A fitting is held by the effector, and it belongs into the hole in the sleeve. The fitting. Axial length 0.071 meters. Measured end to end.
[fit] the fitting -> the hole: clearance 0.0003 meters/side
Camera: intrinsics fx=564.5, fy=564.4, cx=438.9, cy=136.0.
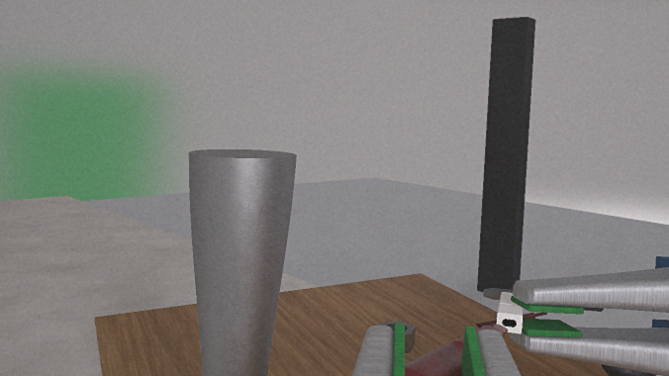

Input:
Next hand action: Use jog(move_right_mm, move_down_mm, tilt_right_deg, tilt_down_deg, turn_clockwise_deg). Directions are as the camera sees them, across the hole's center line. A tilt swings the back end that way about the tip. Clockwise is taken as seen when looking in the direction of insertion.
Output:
jog(1.9, 0.8, 10, 5, -17)
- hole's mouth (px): (509,323)
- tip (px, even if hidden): (501,328)
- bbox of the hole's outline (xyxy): [501, 318, 516, 327]
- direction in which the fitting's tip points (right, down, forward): [0.31, 0.19, 0.93]
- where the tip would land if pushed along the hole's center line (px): (503,320)
